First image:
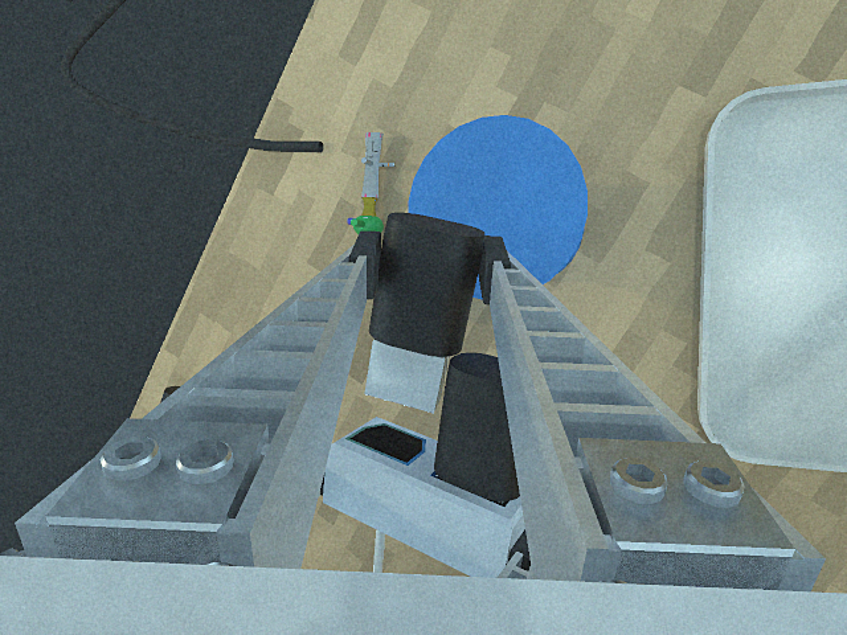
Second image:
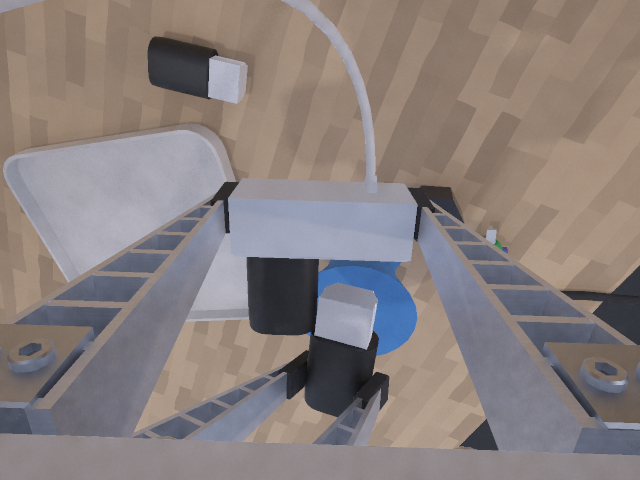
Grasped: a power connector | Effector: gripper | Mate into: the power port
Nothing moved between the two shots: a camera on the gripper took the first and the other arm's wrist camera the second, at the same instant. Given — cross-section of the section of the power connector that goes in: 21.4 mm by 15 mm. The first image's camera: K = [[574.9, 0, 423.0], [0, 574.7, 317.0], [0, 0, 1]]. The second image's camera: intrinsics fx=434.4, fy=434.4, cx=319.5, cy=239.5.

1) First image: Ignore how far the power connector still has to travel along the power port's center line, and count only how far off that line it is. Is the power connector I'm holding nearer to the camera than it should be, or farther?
It's nearer than it should be.

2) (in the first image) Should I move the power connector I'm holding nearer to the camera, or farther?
I should move it farther.

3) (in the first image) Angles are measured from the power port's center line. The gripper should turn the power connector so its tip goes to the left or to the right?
So the tip goes to the right.

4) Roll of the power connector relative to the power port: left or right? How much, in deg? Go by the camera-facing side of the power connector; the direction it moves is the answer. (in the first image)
Right, 16.9°

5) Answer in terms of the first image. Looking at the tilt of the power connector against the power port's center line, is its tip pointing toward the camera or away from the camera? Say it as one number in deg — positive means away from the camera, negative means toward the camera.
2.6

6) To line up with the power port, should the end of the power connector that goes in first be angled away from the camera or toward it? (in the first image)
toward
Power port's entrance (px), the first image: (390, 441)
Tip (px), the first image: (405, 393)
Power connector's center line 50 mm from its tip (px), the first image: (435, 233)
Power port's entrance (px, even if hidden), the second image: (365, 246)
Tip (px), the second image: (350, 294)
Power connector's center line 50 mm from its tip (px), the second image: (335, 395)
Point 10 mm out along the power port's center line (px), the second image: (363, 270)
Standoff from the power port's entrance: 19 mm
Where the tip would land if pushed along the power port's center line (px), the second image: (353, 248)
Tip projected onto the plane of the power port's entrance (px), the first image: (398, 449)

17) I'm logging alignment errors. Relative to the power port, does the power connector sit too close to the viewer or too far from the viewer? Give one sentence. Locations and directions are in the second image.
It sits too close to the viewer.

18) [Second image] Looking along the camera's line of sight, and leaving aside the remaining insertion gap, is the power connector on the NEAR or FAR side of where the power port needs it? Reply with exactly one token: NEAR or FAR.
NEAR

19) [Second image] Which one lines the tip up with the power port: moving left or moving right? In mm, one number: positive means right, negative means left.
5

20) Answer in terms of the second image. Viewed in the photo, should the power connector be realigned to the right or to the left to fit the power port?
Right
